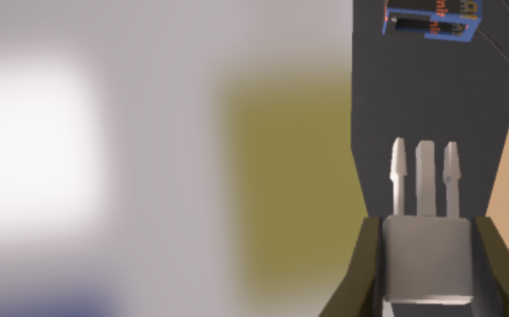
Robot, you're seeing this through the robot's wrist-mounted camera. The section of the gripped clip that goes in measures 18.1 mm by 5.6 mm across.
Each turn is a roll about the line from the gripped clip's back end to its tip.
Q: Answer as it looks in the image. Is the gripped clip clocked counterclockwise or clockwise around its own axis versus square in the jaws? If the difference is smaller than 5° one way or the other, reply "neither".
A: clockwise

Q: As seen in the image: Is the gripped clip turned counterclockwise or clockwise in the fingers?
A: clockwise
